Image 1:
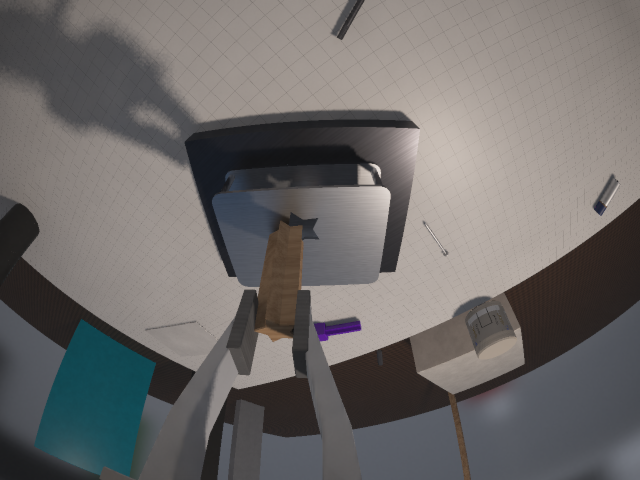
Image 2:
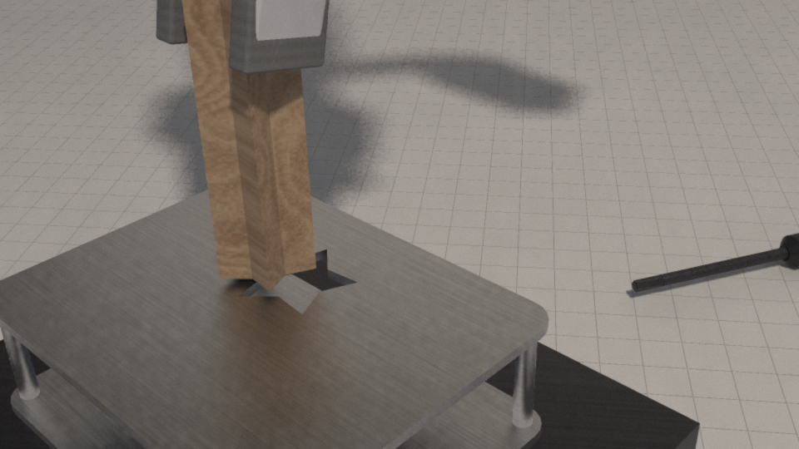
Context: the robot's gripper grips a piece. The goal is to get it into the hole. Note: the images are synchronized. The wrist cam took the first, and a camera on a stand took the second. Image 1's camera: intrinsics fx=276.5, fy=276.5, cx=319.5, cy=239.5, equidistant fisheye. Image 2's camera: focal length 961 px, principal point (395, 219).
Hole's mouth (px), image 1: (300, 229)
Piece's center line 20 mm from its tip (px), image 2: (260, 196)
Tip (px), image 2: (268, 266)
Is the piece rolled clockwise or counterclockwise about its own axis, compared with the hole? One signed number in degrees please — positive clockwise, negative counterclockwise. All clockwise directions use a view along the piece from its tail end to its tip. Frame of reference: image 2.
2
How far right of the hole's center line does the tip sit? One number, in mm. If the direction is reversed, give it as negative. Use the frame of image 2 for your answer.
-6.7
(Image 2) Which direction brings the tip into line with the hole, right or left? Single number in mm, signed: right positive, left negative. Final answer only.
6.7
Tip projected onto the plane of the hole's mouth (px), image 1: (288, 232)
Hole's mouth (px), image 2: (296, 278)
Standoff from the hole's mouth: 1.1 mm
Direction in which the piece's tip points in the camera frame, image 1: [-0.01, -0.65, 0.76]
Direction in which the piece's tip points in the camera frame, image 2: [0.02, 0.87, 0.50]
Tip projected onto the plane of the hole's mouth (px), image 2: (268, 270)
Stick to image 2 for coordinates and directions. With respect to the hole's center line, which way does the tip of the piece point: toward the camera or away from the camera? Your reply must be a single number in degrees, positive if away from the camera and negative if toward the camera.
0
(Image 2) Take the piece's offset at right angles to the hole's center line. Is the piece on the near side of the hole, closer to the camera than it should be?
No
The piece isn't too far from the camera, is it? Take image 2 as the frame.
Yes, it is.
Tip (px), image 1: (288, 233)
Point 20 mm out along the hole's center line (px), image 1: (298, 250)
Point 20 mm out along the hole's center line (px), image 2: (290, 208)
